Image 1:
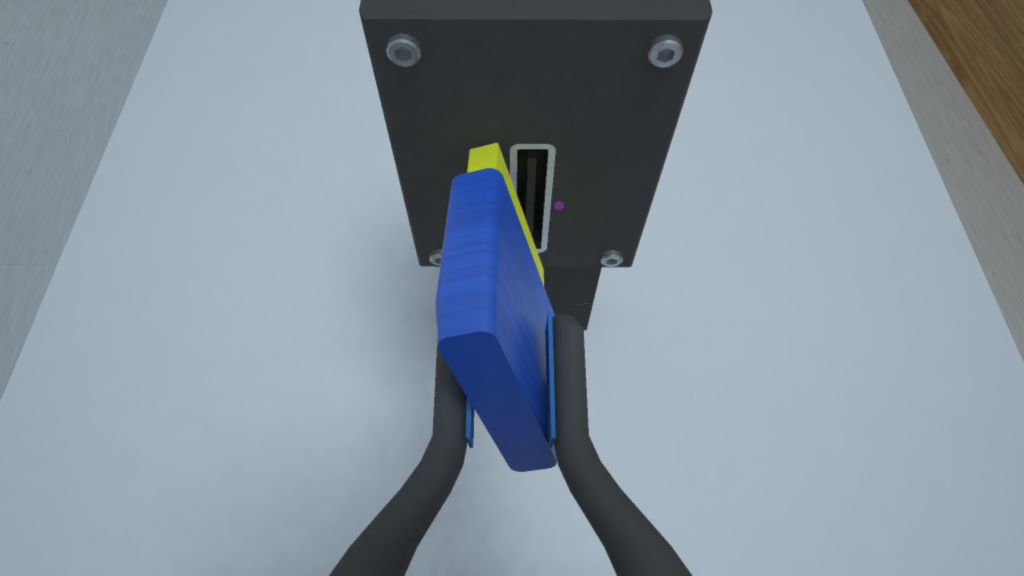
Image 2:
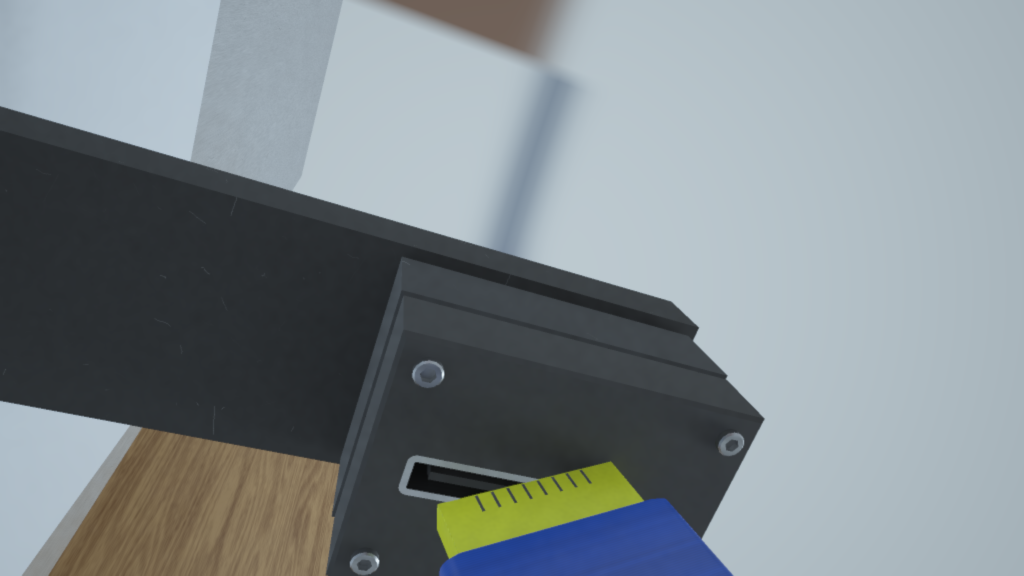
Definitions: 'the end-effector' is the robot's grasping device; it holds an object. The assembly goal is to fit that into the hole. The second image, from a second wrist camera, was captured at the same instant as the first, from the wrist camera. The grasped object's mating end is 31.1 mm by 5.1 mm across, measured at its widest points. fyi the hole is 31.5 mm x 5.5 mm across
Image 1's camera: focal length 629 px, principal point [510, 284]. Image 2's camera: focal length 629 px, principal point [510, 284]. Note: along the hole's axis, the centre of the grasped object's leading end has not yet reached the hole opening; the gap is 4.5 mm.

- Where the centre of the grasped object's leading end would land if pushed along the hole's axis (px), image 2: [522, 475]
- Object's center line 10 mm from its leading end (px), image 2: [555, 536]
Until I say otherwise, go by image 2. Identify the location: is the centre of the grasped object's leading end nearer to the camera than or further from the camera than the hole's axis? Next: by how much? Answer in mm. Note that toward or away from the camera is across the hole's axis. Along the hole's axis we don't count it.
Nearer, 1.9 mm
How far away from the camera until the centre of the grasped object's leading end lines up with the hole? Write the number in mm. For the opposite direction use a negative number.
1.9
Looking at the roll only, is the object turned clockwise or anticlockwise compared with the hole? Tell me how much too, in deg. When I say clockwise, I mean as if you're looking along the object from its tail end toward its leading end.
Anticlockwise, 17 degrees
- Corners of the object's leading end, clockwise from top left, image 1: [469, 148], [497, 141], [543, 269], [519, 274]
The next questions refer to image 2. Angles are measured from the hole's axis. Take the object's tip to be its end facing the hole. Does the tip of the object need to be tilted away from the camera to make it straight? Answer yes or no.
yes
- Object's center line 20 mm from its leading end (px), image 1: [507, 290]
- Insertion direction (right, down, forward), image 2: [-0.16, -0.35, 0.93]
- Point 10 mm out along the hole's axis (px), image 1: [531, 247]
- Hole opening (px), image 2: [499, 491]
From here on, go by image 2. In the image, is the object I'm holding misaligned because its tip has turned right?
No
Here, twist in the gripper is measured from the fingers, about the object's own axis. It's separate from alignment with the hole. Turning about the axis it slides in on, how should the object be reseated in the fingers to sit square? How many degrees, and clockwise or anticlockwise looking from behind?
17 degrees clockwise
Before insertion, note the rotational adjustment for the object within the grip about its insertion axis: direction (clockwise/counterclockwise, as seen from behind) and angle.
Clockwise, 17°
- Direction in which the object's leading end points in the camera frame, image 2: [-0.39, -0.39, 0.83]
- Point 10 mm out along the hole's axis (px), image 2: [508, 533]
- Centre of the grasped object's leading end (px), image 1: [509, 214]
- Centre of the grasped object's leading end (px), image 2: [527, 492]
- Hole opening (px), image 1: [530, 204]
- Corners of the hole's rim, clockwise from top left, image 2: [414, 461], [587, 494], [576, 519], [405, 488]
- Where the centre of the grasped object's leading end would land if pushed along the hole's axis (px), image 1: [509, 195]
